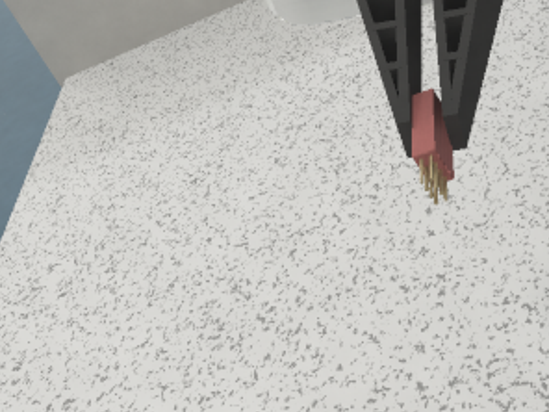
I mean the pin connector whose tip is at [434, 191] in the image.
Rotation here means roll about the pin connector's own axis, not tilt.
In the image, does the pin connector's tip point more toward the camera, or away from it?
toward

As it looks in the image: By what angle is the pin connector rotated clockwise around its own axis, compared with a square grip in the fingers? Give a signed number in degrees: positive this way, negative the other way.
-14

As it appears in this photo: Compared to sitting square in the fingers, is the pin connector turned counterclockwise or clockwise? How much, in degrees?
counterclockwise, 14 deg

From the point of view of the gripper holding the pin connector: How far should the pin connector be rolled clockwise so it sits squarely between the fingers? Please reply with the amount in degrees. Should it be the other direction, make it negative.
-14

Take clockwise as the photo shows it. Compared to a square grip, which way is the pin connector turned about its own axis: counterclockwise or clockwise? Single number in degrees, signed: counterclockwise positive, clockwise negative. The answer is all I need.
+14
